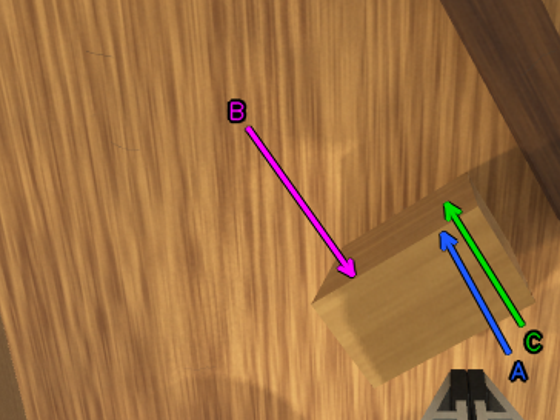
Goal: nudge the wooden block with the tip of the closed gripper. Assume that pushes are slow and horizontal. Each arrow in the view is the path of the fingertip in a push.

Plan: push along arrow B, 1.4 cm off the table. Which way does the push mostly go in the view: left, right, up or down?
down

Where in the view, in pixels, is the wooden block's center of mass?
(424, 270)

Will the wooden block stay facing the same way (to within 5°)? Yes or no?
No
